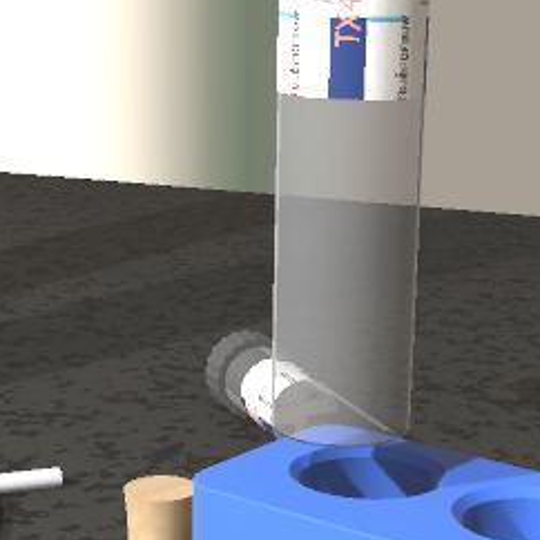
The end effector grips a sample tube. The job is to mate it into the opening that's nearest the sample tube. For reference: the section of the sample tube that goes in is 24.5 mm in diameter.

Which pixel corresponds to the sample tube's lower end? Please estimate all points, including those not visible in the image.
[340, 428]
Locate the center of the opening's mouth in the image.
[368, 471]
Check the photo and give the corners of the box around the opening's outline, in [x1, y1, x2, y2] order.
[298, 448, 438, 495]
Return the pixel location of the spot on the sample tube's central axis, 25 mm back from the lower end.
[344, 290]
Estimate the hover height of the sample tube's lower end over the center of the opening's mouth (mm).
9
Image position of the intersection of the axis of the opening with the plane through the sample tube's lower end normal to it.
[370, 423]
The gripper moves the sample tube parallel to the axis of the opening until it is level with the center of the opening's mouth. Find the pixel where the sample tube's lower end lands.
[338, 476]
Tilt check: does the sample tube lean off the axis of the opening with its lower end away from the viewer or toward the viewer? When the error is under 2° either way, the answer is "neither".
neither
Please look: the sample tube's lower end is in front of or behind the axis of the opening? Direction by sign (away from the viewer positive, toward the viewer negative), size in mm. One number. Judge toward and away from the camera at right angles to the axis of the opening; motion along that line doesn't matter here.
-3
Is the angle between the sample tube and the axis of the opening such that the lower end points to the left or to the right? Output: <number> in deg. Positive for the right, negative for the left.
0
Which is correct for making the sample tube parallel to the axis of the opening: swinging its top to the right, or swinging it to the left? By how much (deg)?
0°
